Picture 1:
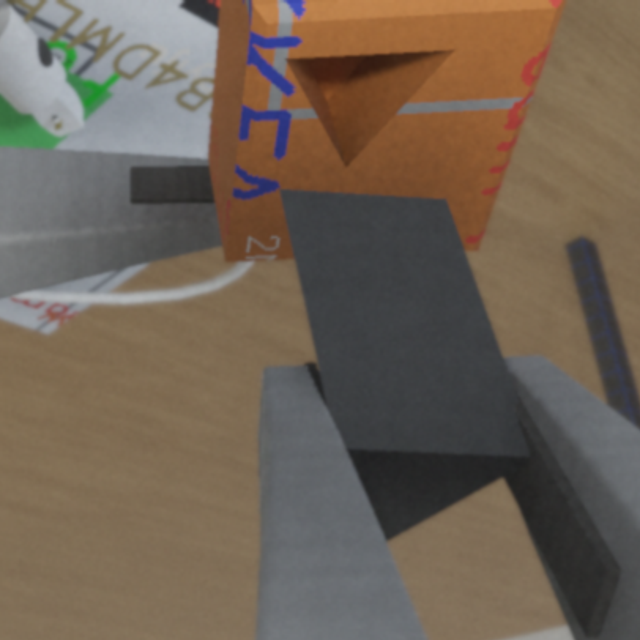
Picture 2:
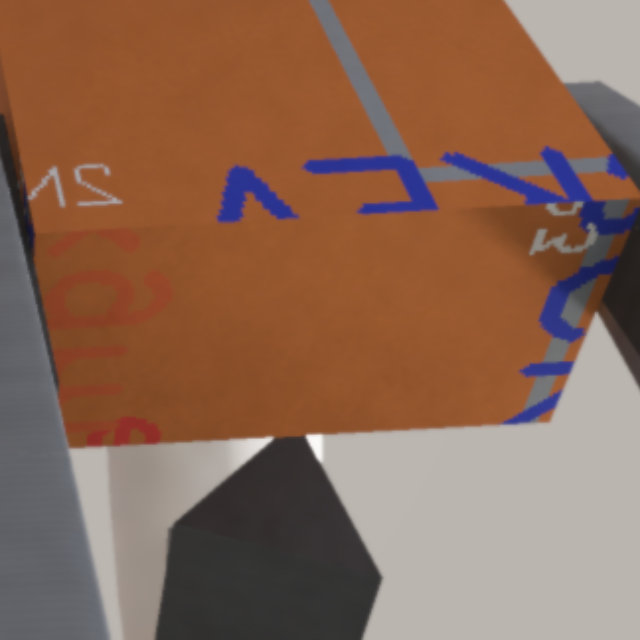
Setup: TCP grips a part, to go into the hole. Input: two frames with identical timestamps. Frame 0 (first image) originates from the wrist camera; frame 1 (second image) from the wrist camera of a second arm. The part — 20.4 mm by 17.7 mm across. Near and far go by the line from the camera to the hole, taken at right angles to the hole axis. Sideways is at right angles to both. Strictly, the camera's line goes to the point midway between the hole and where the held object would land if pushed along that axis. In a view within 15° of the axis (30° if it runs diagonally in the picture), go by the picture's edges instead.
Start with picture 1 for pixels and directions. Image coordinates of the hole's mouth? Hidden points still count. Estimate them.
x=361, y=94
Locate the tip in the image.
x=348, y=230
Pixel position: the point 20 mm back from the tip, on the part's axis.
x=381, y=353
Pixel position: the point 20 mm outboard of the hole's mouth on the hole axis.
x=393, y=195
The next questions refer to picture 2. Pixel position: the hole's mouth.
x=338, y=315
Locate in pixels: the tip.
x=283, y=503
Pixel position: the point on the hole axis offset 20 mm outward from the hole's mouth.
x=305, y=447
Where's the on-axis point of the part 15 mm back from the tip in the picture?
x=263, y=586
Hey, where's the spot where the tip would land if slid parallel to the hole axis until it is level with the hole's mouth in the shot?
x=318, y=359
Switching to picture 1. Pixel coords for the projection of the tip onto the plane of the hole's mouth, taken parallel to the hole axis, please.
x=317, y=117
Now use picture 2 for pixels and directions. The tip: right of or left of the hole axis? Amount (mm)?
1 mm left
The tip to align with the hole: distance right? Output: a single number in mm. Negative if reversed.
1
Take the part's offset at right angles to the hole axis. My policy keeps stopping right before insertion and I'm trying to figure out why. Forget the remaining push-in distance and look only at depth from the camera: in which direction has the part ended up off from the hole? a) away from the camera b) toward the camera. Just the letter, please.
b
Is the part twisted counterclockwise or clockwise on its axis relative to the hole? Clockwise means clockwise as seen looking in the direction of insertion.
Clockwise
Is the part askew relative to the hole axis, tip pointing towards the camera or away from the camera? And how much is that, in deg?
0°
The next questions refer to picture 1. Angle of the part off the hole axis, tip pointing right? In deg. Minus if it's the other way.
0
